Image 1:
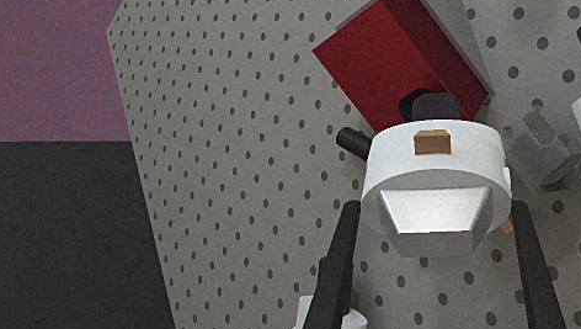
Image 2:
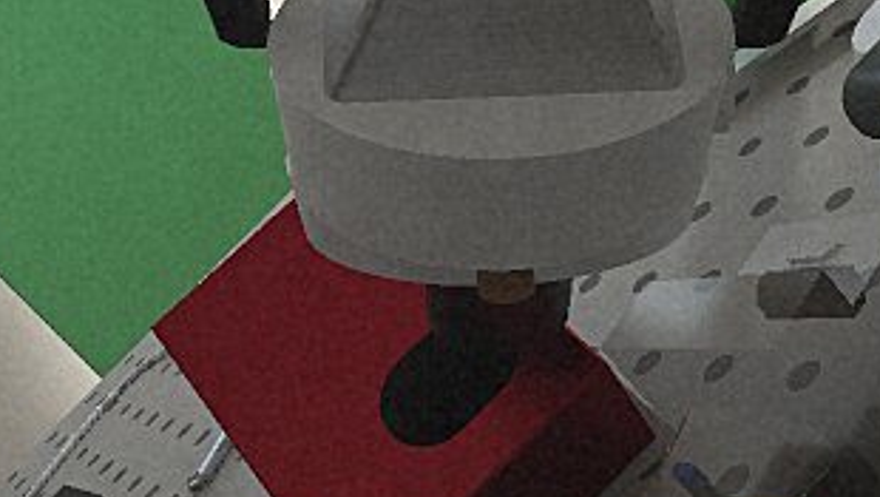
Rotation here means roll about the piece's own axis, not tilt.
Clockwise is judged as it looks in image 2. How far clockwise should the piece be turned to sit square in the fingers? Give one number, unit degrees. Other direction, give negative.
2.9
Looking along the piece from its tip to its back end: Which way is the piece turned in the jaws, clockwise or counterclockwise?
Clockwise
